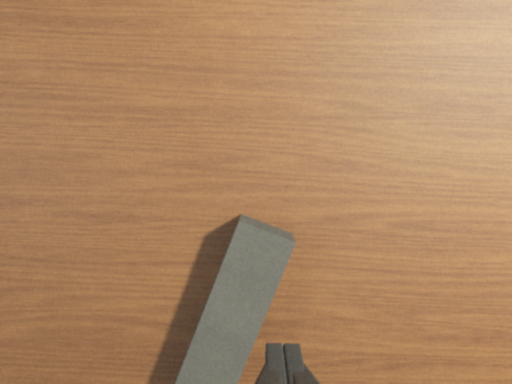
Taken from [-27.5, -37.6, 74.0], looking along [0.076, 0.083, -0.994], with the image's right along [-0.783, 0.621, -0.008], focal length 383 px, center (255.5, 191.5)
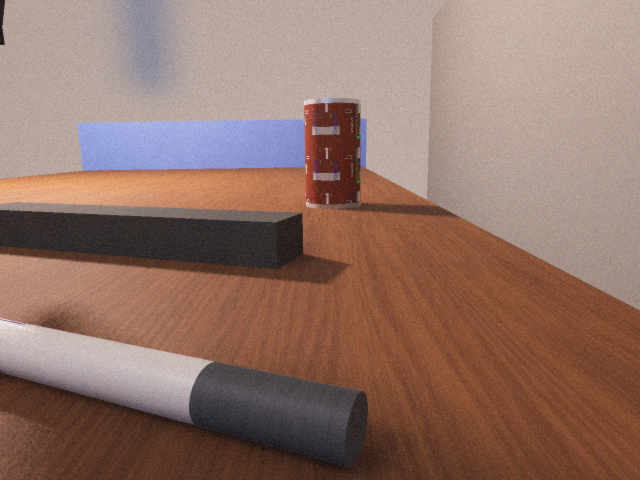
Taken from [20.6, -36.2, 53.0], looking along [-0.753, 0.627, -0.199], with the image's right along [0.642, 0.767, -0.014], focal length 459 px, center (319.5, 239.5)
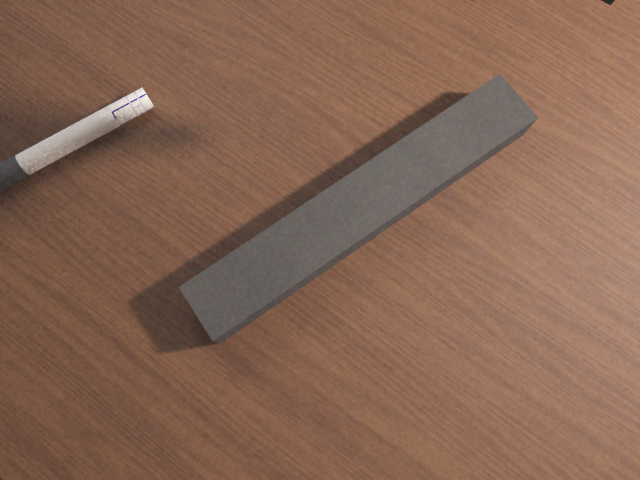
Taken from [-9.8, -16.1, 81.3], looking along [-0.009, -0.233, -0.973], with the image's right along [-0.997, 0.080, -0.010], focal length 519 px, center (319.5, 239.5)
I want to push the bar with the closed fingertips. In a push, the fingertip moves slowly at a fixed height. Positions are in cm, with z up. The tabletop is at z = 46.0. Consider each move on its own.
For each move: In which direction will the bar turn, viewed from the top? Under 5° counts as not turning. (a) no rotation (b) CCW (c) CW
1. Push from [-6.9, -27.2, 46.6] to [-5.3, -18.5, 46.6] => b
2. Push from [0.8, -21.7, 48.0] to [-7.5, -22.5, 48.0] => b
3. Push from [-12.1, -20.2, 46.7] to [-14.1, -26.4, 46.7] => a
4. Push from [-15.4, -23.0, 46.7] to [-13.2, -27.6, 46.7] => b
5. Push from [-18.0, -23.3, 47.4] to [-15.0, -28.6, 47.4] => b
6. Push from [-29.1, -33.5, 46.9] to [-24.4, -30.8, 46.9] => a
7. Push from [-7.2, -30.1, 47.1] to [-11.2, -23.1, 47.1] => b
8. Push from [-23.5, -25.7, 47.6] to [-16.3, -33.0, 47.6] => b
